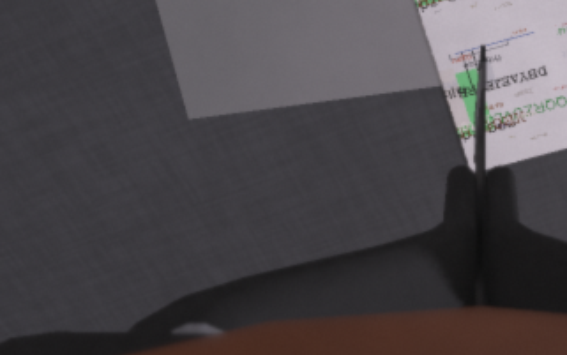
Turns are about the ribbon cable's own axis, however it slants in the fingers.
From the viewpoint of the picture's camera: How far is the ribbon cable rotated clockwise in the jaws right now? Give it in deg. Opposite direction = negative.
+4.5
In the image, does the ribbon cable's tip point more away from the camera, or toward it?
away
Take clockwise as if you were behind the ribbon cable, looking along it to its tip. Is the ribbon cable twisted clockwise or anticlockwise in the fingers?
clockwise
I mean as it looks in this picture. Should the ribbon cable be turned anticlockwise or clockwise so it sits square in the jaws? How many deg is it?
anticlockwise, 4.5°
